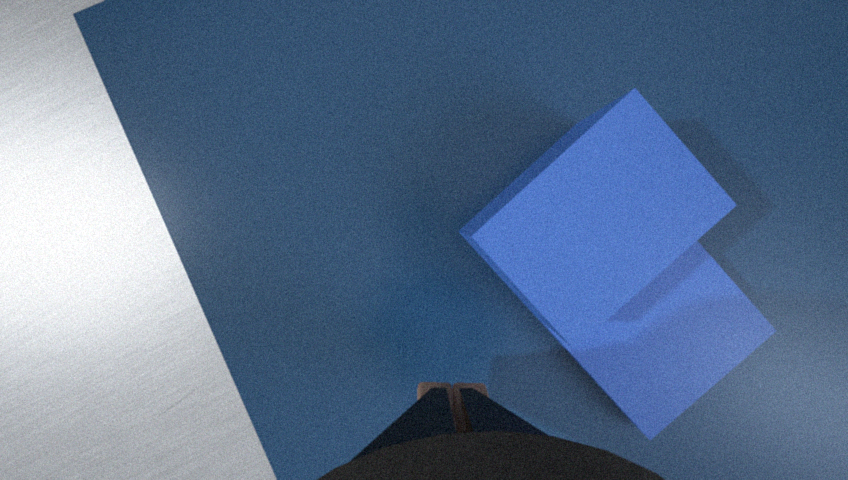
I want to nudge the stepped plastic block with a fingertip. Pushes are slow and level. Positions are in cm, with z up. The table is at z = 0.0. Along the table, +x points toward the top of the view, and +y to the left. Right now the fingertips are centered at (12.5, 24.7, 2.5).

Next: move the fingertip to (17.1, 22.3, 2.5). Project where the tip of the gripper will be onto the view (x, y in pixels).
(528, 265)

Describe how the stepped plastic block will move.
It slides, and turns clockwise by about 20° (seen from above).

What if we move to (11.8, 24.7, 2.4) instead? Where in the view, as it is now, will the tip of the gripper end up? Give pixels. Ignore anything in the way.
(450, 430)

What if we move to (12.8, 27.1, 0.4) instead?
(381, 375)
